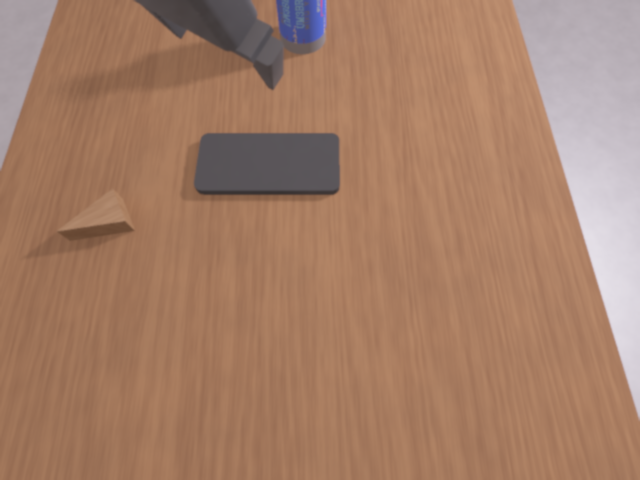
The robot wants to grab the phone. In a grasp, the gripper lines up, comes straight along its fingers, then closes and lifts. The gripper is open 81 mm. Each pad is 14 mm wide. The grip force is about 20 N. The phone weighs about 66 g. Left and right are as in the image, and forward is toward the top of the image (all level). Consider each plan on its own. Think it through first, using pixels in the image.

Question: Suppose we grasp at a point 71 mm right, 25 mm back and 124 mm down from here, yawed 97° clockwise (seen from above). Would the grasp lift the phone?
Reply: Open fingertips: [298, 205] and [355, 151]
Their height above the table: 13 mm
Way in: clear.
Between the pads: nothing. They close 2 mm short of it.
Answer: No.

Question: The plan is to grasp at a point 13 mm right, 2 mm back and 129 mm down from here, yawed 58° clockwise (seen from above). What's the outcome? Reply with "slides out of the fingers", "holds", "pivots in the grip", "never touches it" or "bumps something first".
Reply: Open fingertips: [264, 197] and [272, 128]
Their height above the table: 7 mm
Way in: clear.
The fingers overlap it by 4 mm from their tips.
Width at the pads: 68 mm
Once gripped, the pads press on it about 5° from head-on.
Weight: about 66 g
Center of mass: [268, 163]
The pads can hold that.
Answer: holds
